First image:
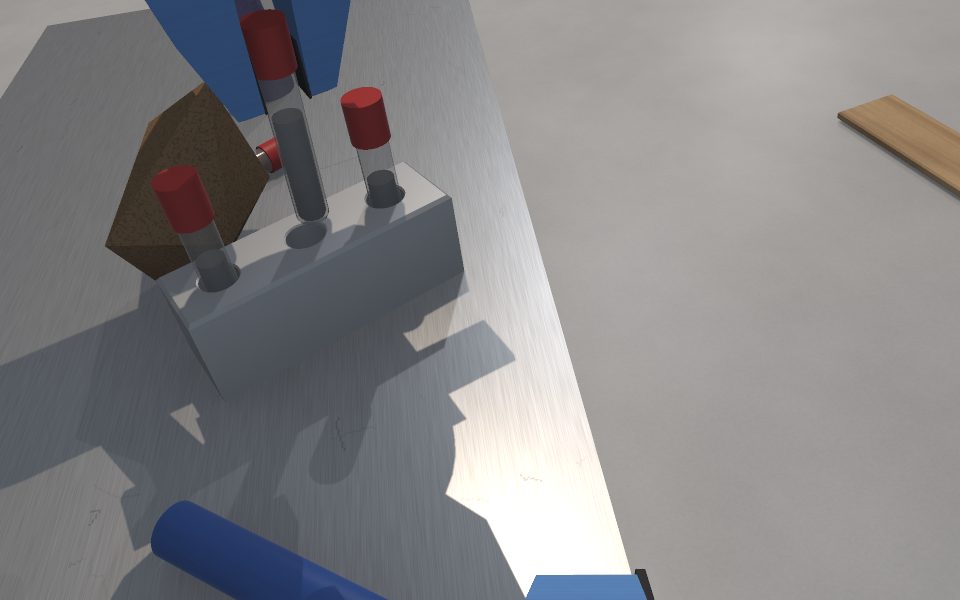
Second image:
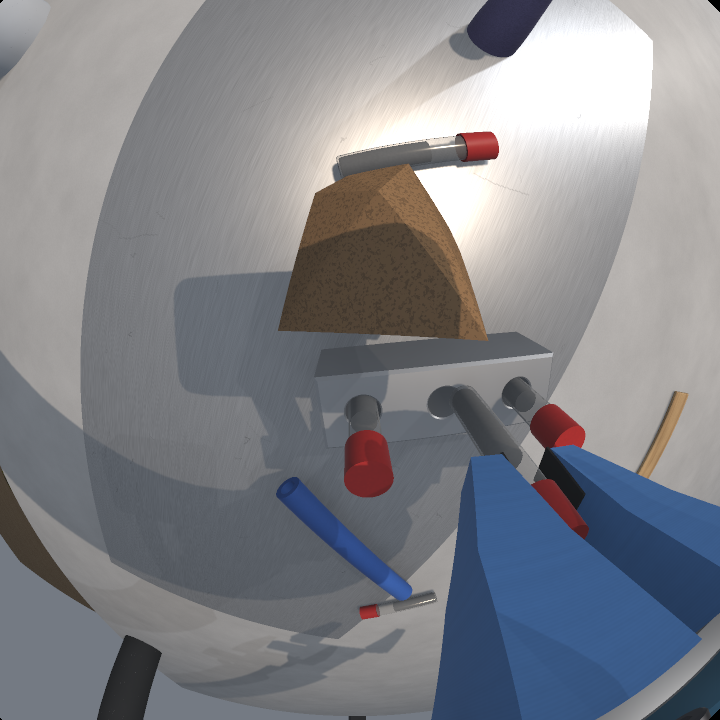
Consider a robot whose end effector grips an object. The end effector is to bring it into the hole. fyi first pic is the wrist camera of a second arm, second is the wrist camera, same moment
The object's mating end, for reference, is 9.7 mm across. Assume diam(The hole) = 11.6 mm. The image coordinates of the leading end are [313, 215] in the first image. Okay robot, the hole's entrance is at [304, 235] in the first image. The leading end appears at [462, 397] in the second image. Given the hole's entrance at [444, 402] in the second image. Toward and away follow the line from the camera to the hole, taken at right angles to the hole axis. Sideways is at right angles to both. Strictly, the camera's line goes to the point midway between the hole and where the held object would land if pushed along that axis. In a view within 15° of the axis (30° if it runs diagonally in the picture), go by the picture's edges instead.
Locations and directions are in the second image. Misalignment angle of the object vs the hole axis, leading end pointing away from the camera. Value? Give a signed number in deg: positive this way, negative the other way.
-3

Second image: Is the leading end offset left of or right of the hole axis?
right

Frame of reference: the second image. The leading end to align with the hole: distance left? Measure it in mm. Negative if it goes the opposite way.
6
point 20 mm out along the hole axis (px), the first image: [285, 177]
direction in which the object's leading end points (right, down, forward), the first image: [0.07, 0.73, 0.68]
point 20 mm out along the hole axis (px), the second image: [464, 435]
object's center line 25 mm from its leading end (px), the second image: [494, 442]
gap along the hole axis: 3 mm
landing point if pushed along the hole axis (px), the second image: [459, 393]
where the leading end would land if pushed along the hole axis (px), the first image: [315, 223]
